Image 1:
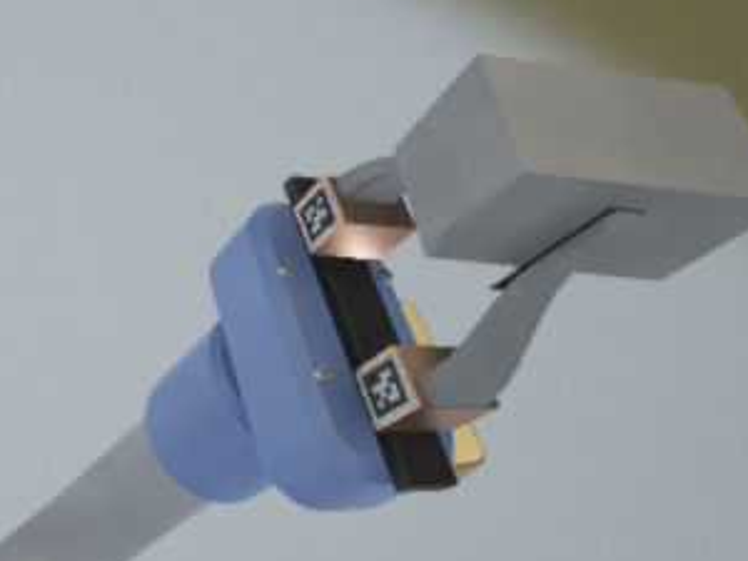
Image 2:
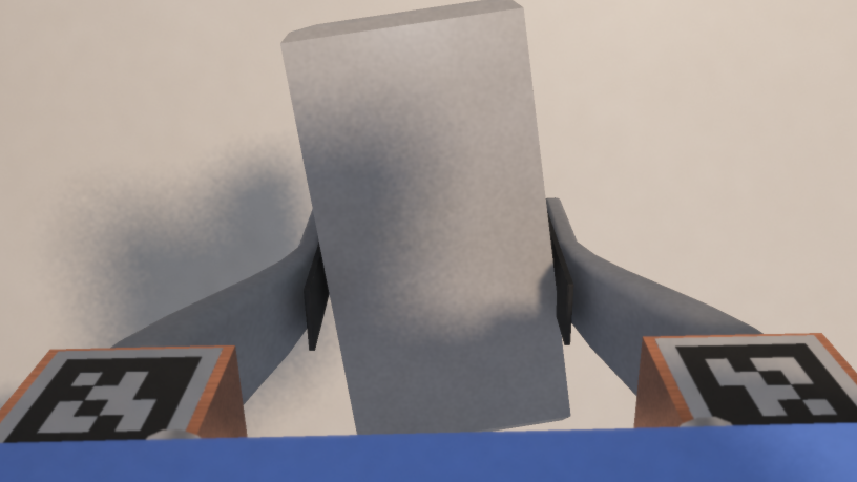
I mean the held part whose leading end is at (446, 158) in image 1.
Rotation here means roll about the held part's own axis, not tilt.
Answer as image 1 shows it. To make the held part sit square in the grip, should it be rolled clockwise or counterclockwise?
Counterclockwise
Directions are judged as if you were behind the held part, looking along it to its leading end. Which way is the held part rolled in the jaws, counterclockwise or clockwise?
Counterclockwise
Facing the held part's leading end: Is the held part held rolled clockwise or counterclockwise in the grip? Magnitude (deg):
2 deg clockwise
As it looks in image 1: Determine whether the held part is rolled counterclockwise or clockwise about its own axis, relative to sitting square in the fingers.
Clockwise
